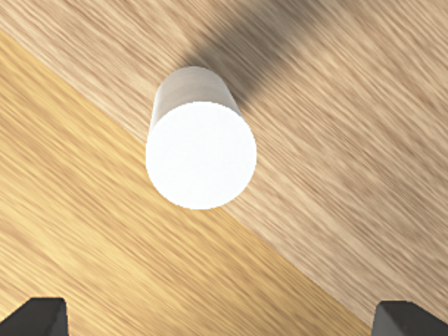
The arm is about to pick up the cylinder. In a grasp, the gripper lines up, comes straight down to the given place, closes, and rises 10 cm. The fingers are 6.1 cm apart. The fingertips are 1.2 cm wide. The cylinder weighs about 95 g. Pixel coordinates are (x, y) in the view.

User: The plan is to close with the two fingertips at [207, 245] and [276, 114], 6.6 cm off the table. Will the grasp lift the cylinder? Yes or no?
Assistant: No
